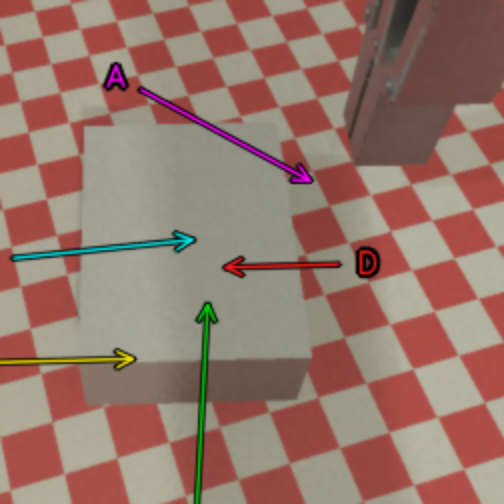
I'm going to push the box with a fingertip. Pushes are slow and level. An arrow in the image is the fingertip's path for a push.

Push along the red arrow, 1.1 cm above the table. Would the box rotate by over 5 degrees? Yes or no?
No
